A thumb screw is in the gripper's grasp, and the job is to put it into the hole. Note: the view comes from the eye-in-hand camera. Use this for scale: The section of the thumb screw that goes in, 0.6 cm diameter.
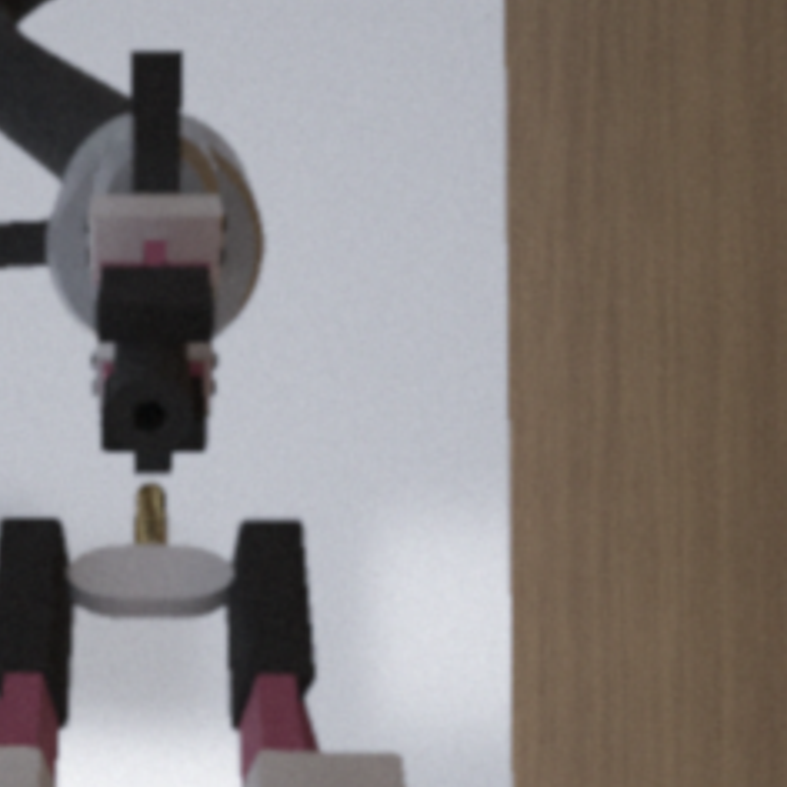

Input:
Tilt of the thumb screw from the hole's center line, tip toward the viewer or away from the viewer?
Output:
Away
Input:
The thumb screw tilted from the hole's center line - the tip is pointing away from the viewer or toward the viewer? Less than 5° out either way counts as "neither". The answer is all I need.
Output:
Away
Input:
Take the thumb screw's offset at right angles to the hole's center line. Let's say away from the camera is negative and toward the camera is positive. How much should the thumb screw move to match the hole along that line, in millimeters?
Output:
+3.7 mm
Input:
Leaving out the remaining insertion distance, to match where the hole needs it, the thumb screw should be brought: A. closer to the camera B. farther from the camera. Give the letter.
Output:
A
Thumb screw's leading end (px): (151, 495)
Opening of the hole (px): (150, 416)
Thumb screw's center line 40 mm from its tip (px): (150, 601)
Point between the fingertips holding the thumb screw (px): (150, 558)
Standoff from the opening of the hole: 24.2 mm
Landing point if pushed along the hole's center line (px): (151, 432)
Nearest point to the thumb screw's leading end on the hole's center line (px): (149, 478)
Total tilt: 11°
